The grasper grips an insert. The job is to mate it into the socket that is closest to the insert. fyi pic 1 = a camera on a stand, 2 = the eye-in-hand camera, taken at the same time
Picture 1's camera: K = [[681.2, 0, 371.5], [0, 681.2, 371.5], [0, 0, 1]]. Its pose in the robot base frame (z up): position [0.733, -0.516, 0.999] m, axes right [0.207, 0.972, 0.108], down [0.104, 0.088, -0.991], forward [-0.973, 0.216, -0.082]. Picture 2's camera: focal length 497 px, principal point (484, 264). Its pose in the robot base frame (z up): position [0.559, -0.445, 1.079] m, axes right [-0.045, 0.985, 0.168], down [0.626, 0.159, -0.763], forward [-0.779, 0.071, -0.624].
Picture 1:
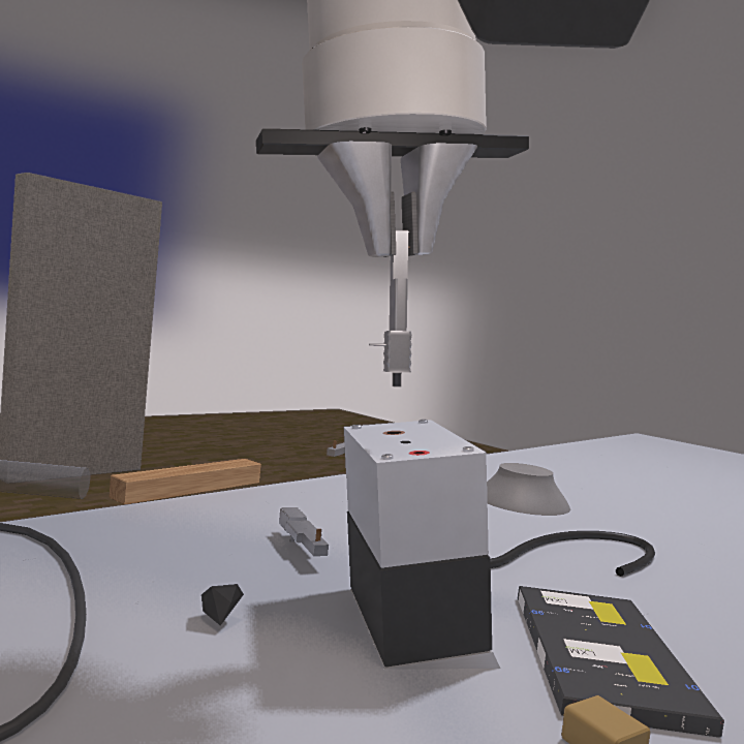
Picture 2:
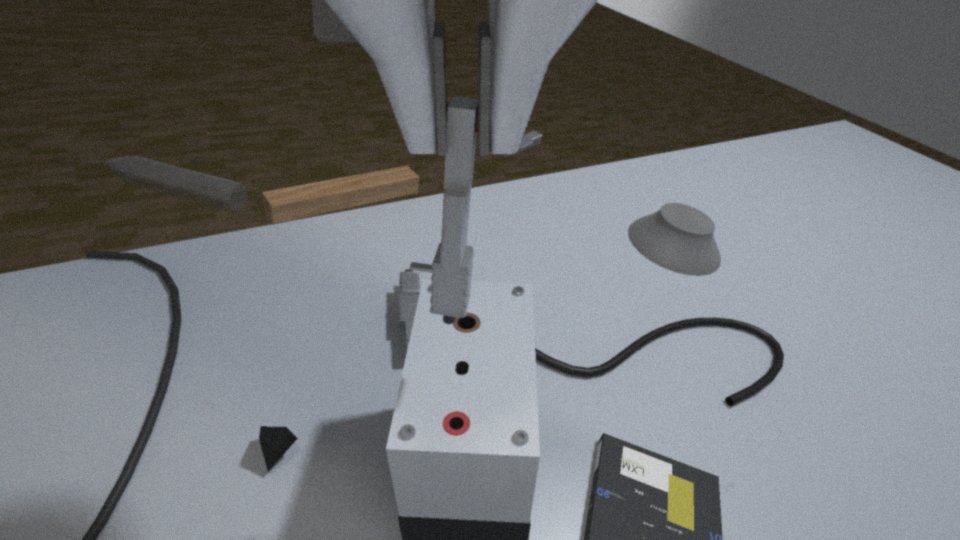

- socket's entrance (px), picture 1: (405, 442)
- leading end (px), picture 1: (396, 386)
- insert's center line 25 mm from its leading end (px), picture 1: (397, 328)
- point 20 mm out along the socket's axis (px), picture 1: (403, 396)
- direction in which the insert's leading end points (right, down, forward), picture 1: [-0.02, 1.00, 0.03]
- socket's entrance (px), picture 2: (462, 367)
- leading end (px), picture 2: (449, 318)
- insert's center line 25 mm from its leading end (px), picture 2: (453, 250)
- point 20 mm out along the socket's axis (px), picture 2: (461, 326)
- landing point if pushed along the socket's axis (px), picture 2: (451, 371)
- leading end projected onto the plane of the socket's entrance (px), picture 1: (398, 443)
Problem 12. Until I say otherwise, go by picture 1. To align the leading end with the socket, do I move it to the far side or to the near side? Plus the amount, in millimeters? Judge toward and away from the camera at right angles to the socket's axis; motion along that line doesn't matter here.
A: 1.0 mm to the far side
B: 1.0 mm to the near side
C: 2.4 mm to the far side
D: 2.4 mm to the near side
C
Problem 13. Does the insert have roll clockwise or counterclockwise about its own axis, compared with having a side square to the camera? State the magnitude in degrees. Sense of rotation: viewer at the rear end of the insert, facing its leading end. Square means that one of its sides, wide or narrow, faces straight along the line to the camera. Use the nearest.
Unclear from this view: somewhere between 23 degrees clockwise and 15 degrees counterclockwise. I'd look again from closer, or from another side.
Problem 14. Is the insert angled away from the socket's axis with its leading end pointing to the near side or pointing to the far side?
near side
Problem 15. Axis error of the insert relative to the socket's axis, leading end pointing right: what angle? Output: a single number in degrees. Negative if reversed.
-3
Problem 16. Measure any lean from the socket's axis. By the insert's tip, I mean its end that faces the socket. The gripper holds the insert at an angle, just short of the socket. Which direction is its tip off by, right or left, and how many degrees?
Left, 3 degrees
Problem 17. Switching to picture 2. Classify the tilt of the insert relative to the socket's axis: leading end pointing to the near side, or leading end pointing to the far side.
near side
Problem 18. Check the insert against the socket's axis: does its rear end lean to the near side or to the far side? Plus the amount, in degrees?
3 degrees to the far side
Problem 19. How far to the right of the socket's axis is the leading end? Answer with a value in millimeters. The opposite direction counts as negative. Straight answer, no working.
-3.6
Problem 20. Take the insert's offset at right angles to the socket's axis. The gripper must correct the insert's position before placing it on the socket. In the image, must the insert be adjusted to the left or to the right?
To the right
